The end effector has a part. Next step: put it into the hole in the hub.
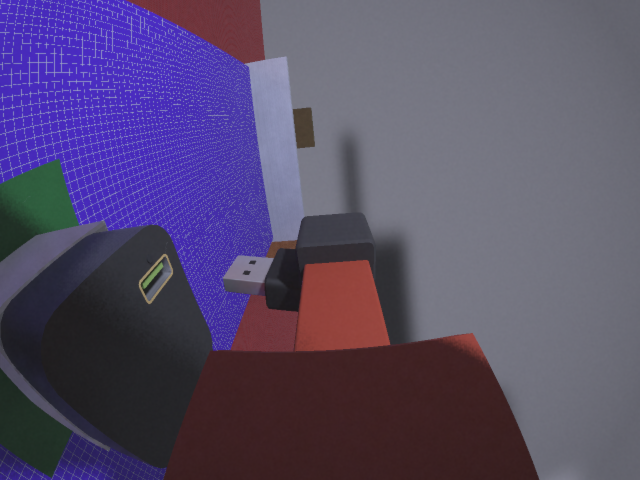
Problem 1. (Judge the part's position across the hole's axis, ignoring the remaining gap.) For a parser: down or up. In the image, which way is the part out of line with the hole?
up
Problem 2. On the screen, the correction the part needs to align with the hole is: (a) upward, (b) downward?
(b) downward
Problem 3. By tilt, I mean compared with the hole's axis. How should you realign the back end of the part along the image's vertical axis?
Tilt it up
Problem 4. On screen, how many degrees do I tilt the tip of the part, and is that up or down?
7.8°, down
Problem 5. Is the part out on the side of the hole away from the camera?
Yes
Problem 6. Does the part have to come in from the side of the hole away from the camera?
Yes
